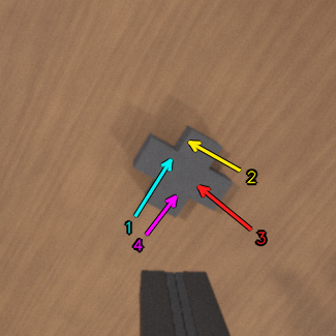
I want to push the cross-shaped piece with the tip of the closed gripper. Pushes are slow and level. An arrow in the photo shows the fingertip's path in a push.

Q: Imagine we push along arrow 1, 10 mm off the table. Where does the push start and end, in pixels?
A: From [135, 215] to [170, 160]

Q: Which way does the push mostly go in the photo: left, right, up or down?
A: up

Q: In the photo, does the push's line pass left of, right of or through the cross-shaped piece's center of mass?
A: Left of it

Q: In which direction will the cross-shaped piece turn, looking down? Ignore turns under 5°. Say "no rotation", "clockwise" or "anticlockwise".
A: clockwise
